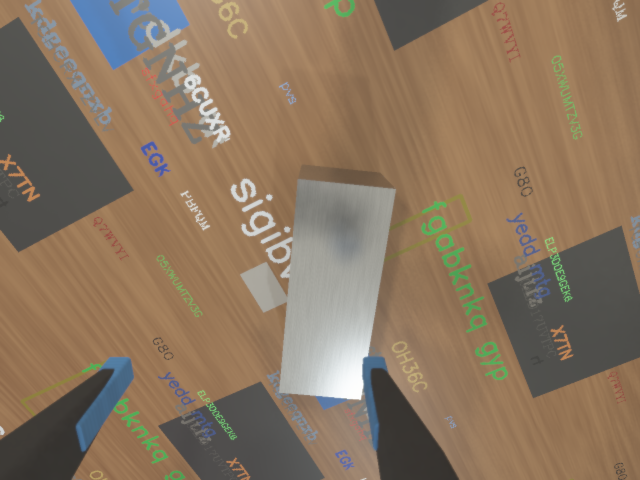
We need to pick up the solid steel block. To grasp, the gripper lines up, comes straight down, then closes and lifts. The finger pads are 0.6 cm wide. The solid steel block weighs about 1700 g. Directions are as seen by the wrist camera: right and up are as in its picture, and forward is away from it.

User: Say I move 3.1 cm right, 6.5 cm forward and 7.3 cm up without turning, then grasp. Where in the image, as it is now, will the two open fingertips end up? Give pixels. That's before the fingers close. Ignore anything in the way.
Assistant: (254, 181) and (408, 181)

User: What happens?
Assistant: It swings in the fingers, since they grip too far from its center of mass.
